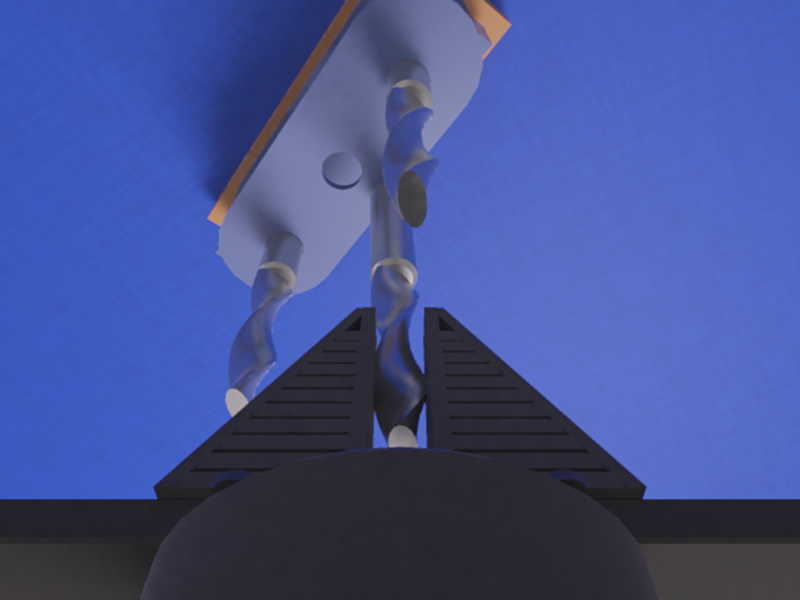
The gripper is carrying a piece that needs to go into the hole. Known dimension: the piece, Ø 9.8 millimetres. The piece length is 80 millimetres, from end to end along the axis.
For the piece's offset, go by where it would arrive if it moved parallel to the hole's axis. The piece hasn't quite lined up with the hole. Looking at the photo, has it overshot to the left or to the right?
It has overshot to the right.
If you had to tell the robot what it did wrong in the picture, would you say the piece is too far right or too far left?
I'd say it's too far right.
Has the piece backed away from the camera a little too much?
Yes
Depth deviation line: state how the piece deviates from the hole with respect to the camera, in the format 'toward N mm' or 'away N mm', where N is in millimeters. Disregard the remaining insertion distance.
away 4.5 mm
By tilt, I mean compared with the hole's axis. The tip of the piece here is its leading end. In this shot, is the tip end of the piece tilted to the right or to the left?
It's tilted to the left.
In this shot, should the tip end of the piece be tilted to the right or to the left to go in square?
It should be tilted to the right.
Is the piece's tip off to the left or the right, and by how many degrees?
The left, 2.5°
